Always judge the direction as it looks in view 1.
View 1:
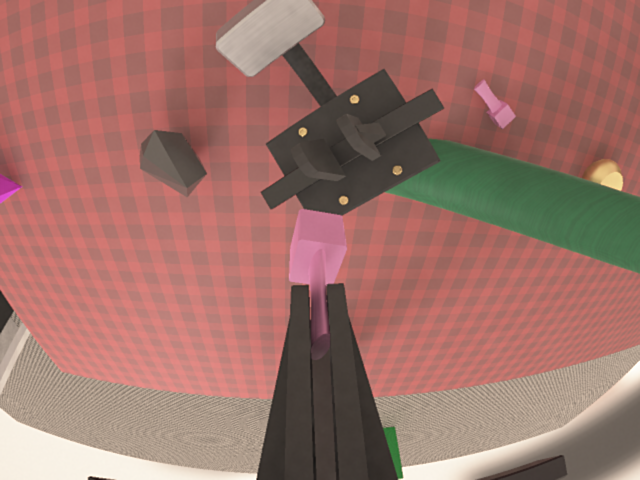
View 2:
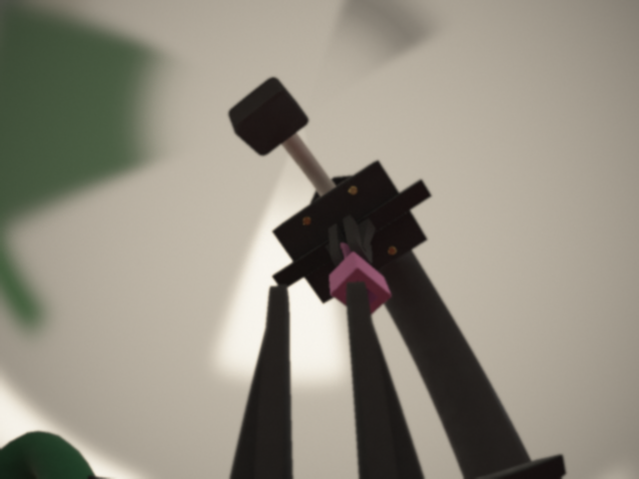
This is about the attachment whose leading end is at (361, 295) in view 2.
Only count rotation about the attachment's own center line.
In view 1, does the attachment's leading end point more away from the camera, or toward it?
Away
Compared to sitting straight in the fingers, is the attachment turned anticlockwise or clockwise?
Clockwise
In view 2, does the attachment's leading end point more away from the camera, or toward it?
Toward
